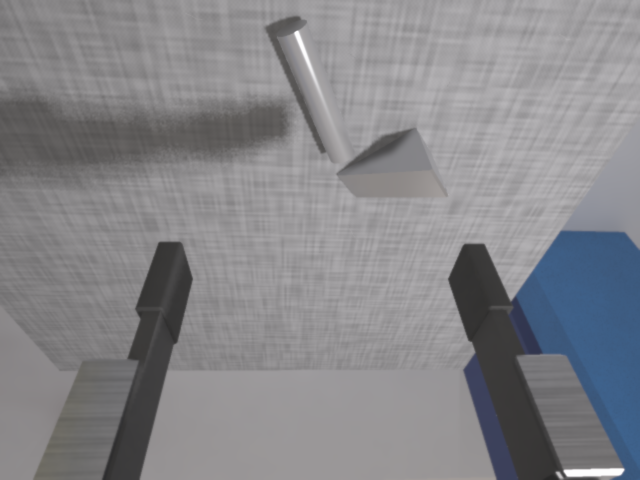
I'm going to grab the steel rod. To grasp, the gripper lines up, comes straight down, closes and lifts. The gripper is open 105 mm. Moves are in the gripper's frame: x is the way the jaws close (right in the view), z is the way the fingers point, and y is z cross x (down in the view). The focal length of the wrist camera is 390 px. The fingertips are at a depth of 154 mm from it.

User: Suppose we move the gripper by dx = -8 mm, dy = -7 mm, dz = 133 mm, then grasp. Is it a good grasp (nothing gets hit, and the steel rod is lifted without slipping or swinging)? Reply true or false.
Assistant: true
